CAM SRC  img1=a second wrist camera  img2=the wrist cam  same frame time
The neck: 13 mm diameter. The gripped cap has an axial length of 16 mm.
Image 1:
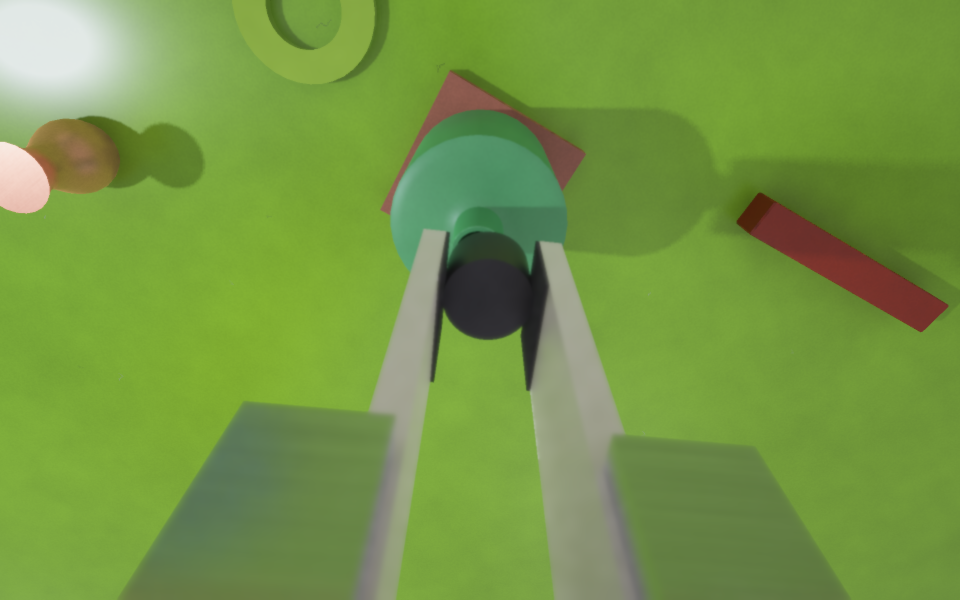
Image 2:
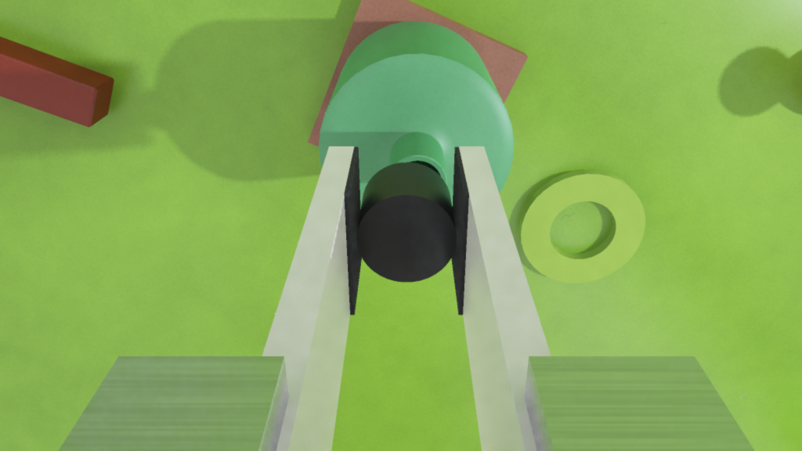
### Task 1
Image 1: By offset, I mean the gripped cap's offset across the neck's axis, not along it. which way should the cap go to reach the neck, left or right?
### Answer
left
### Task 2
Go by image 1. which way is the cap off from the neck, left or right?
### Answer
right
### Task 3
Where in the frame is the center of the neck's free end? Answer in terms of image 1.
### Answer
[477, 252]
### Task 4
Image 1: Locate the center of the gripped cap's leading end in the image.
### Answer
[487, 269]
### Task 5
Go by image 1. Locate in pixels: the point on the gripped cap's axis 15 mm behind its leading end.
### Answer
[488, 299]
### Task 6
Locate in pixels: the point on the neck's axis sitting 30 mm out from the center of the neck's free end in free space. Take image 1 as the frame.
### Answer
[475, 310]
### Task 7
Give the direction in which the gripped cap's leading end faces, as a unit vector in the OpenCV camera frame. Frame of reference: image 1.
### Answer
[0.00, -0.46, 0.89]
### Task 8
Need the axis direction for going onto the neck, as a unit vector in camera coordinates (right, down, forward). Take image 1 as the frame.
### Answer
[0.00, -0.46, 0.89]
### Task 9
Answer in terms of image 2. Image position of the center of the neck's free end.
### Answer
[417, 183]
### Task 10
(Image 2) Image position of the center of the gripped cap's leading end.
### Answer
[406, 203]
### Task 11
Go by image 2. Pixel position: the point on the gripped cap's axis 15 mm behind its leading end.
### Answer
[406, 238]
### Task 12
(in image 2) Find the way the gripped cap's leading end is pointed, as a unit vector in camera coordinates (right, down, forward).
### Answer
[0.00, -0.46, 0.89]
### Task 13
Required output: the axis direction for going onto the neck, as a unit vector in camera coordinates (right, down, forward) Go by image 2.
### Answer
[0.00, -0.46, 0.89]
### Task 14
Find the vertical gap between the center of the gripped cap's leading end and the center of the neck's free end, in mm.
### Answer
9.9 mm
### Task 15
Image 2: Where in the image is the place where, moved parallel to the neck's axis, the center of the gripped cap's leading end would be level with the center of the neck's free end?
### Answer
[406, 183]
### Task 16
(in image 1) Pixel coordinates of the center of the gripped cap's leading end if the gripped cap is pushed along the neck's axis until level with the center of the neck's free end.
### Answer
[487, 252]
